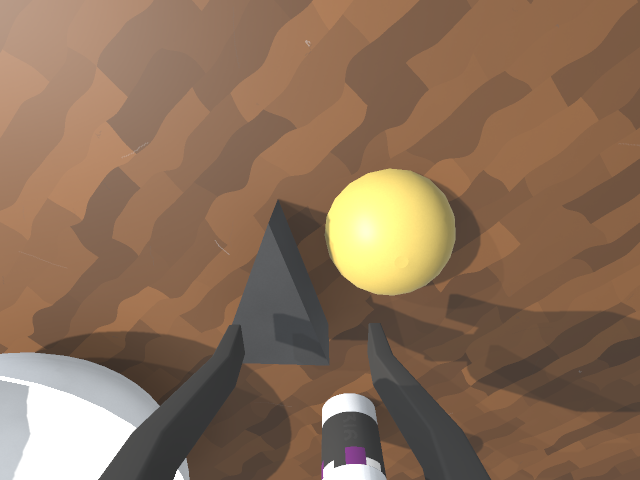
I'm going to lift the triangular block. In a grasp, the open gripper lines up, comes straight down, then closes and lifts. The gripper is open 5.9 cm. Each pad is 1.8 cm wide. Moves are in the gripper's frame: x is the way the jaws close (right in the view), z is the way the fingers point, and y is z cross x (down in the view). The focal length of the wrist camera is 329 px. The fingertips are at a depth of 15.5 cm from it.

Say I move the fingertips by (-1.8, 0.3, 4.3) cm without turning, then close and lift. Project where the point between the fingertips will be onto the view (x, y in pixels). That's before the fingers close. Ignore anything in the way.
(279, 292)

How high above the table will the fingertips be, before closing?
0.9 cm

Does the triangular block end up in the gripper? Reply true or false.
true
